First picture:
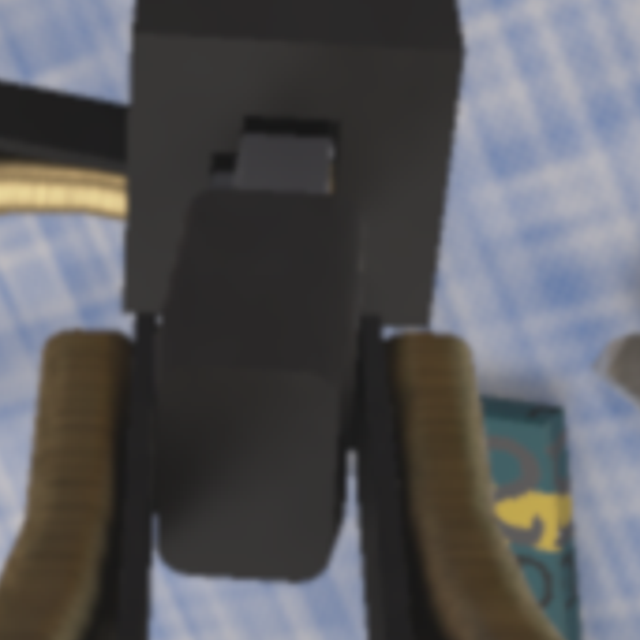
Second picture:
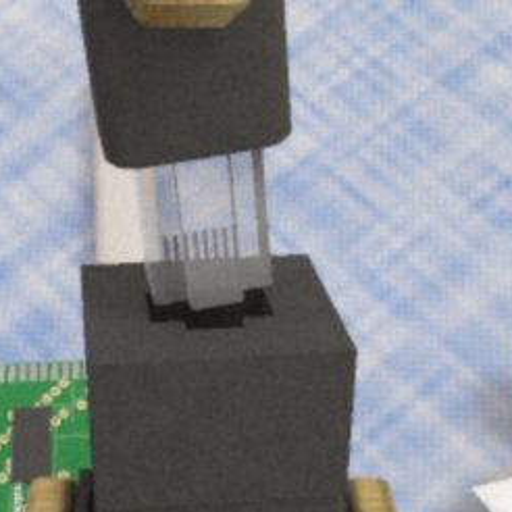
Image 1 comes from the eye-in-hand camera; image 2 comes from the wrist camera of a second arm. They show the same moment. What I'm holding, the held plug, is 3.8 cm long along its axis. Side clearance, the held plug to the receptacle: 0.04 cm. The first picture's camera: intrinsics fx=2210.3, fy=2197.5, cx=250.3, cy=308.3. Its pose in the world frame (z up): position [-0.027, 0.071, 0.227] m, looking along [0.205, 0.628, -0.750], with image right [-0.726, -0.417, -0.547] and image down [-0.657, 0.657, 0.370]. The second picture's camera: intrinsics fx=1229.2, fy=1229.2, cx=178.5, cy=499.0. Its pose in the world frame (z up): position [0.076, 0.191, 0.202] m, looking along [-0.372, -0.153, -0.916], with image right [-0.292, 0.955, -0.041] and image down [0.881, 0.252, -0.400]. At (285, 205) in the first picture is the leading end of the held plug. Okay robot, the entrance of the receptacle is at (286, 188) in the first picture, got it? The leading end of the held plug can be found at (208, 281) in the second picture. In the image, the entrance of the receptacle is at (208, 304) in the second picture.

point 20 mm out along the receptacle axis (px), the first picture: (288, 340)
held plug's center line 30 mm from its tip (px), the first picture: (255, 408)
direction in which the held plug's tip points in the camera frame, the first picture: [0.08, -0.47, 0.88]
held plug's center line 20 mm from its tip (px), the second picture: (187, 81)
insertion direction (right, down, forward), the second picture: [0.01, 0.84, 0.54]
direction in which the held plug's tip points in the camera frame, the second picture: [0.11, 0.79, 0.61]
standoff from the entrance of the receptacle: 2.5 mm
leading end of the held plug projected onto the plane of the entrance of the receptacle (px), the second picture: (208, 304)
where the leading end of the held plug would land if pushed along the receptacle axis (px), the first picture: (285, 188)
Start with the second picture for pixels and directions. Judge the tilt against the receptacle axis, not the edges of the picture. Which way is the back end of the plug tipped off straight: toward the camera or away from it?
The back end is tipped toward the camera.
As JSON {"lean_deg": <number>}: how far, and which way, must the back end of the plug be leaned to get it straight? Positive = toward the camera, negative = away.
{"lean_deg": -5}
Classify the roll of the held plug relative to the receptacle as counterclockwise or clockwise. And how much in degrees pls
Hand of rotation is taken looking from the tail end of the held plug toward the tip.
counterclockwise, 2°
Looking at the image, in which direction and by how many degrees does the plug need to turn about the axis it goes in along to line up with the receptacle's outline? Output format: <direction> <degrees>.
clockwise 2
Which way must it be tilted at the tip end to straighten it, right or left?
left
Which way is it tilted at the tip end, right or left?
right
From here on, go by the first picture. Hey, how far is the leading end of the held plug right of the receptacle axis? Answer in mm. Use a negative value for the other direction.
-0.1
